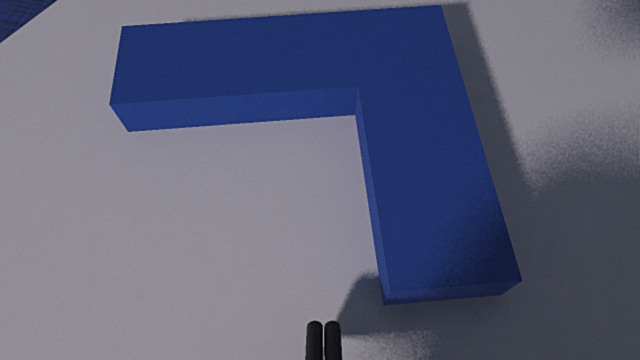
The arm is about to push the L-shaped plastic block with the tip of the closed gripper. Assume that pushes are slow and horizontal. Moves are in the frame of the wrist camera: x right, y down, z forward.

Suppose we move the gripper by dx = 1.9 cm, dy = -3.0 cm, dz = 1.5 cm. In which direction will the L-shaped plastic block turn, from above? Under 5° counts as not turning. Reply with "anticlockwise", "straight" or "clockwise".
anticlockwise
